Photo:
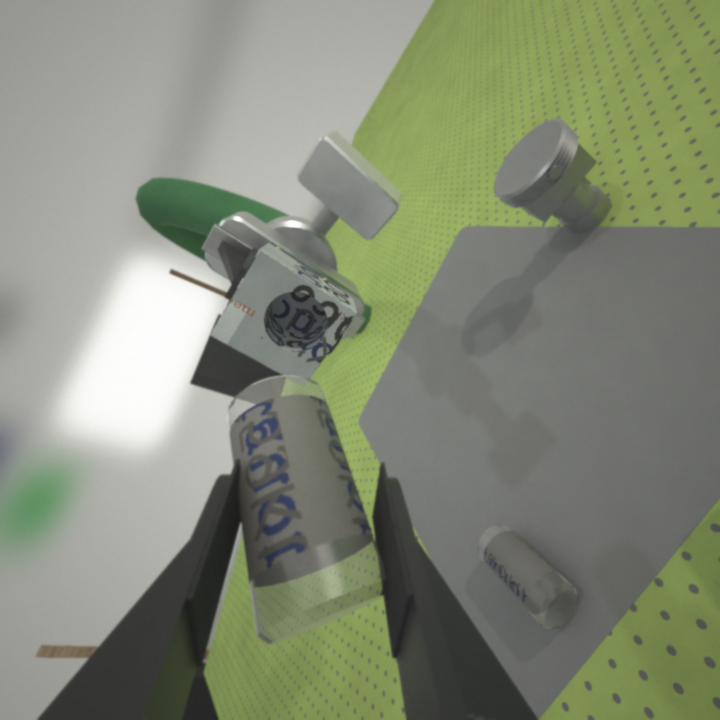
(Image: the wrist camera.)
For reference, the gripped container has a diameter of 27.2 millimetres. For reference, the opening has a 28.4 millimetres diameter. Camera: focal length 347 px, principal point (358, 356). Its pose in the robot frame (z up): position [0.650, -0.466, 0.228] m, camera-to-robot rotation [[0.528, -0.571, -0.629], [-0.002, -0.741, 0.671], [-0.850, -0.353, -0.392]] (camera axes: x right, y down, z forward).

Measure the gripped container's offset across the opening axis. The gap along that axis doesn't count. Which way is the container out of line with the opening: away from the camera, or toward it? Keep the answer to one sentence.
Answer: It is out of line away from the camera.

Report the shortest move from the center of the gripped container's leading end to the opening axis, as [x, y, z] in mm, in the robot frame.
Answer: [2.4, 1.1, 0.6]

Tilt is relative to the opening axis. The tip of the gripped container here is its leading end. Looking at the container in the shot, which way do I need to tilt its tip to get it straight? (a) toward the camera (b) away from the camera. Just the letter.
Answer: b

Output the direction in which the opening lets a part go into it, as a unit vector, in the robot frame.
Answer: [-0.38, 0.91, -0.15]

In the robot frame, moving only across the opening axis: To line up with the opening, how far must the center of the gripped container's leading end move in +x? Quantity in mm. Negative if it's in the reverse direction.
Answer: 2.4

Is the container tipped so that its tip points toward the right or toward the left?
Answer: Its tip points toward the left.

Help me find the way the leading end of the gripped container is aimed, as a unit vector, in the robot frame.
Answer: [-0.12, 0.94, 0.31]

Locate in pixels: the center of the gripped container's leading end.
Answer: (276, 400)

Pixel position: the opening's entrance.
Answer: (296, 322)

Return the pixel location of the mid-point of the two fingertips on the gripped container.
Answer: (310, 489)

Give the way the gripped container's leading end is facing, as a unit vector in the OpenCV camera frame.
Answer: [-0.33, -0.74, 0.59]

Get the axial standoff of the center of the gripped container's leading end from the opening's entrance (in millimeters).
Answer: 63.0
